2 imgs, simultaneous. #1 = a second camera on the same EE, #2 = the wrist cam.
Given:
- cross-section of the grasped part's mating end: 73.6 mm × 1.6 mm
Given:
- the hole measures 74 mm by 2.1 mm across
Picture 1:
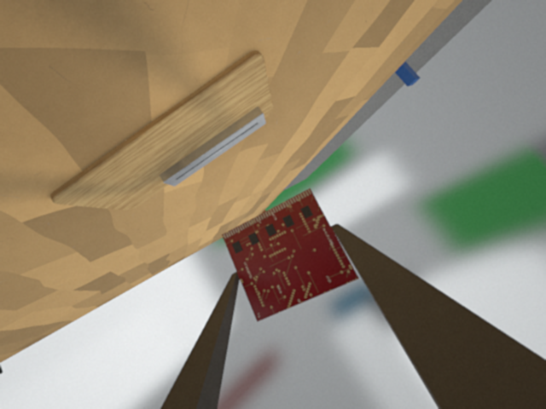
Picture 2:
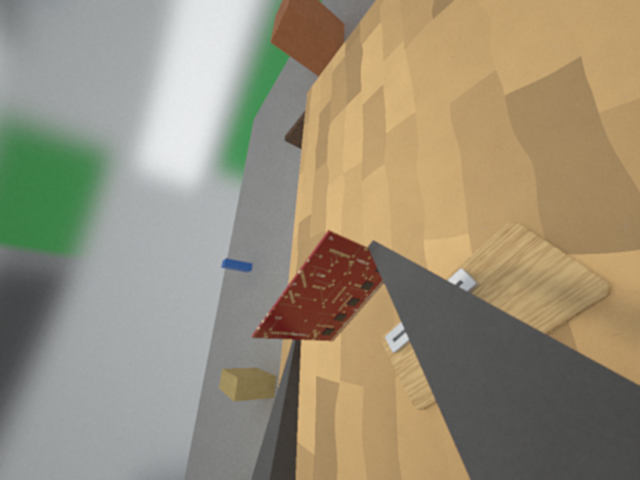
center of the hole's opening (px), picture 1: (216, 152)
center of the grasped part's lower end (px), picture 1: (264, 212)
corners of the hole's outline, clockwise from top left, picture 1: (176, 179), (256, 123), (257, 125), (178, 179)
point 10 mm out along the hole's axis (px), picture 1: (223, 162)
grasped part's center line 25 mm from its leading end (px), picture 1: (279, 244)
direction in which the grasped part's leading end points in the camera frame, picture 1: [-0.42, -0.88, 0.22]
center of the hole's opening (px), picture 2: (424, 313)
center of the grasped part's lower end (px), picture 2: (364, 304)
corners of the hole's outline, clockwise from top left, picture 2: (393, 338), (459, 281), (461, 283), (394, 341)
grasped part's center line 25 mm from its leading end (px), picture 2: (340, 298)
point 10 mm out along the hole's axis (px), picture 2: (416, 312)
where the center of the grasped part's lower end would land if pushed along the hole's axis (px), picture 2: (416, 311)
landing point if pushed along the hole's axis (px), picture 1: (223, 151)
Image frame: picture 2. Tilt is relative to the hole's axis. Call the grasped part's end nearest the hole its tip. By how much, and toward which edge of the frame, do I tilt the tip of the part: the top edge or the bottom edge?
1.9° toward the top edge
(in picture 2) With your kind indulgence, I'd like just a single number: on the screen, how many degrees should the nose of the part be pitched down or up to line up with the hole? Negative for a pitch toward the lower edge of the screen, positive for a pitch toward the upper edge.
+1.9°
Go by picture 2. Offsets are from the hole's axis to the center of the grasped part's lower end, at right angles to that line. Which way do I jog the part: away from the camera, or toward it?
toward
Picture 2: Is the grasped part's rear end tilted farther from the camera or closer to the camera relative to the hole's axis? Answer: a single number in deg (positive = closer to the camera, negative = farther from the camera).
8.7
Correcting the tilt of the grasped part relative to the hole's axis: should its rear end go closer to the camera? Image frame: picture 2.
no
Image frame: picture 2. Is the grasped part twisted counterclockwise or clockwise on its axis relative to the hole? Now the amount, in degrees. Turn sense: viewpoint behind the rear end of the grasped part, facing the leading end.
7.0° counterclockwise
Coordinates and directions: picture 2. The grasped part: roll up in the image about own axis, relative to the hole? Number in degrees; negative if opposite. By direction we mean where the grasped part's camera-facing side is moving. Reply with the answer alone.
7.0
